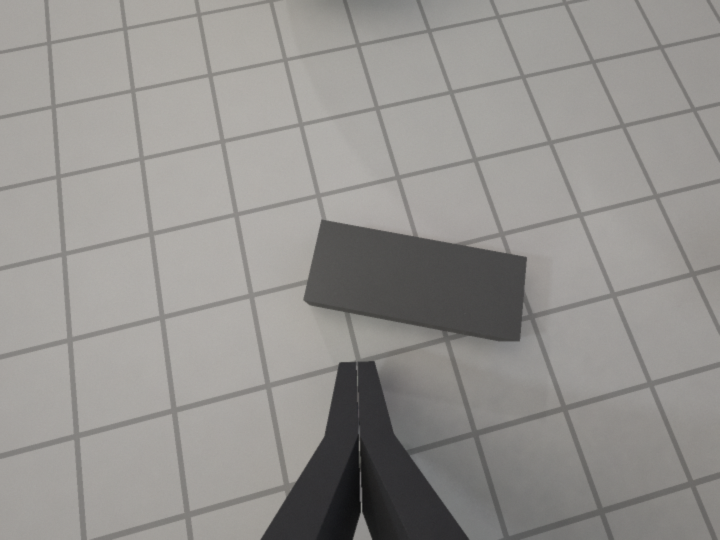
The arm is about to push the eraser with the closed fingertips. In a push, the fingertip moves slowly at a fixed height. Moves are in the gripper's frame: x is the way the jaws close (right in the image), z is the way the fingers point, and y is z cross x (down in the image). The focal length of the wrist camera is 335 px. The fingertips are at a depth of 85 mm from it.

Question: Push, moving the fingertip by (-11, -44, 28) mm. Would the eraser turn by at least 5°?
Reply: Yes.
